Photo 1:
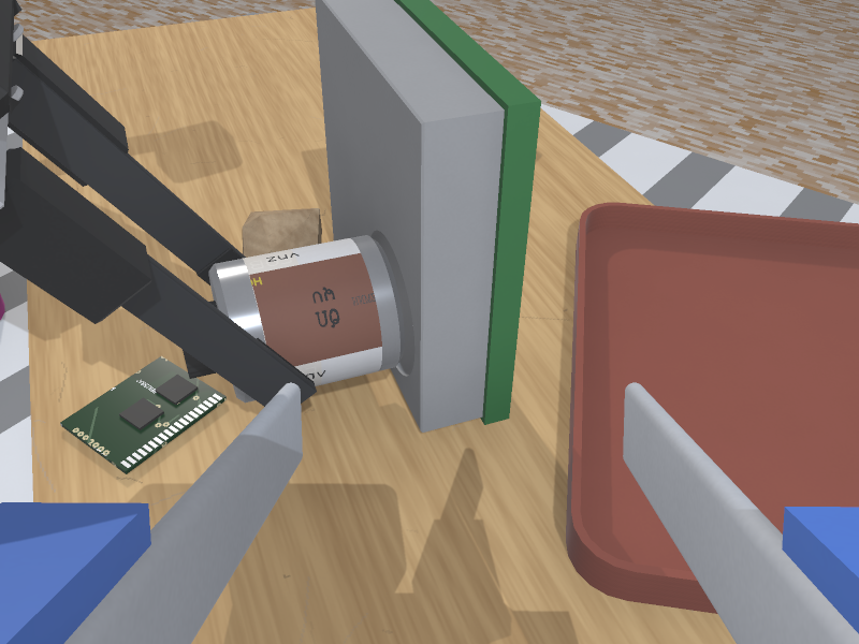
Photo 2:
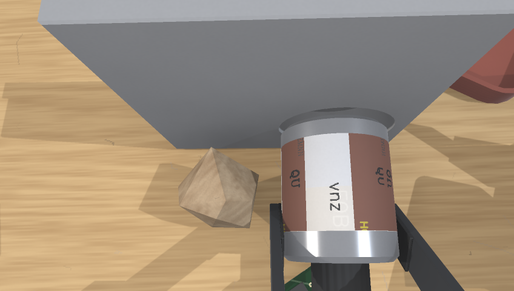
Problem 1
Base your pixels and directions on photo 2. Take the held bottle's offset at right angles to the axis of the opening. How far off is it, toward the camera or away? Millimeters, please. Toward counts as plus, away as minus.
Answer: +1 mm
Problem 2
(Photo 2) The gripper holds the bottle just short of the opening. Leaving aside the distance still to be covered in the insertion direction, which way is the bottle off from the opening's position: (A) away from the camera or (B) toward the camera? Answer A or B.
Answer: B
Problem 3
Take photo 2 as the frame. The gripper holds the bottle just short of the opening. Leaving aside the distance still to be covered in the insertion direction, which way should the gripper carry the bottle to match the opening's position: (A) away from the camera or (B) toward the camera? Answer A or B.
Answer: A
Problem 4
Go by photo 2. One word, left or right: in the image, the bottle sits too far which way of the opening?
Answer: left
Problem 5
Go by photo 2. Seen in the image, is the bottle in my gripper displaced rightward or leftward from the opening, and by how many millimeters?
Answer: Leftward, 1 mm
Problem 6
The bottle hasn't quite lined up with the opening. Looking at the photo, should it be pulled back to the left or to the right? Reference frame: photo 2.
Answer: It should be pulled back to the right.
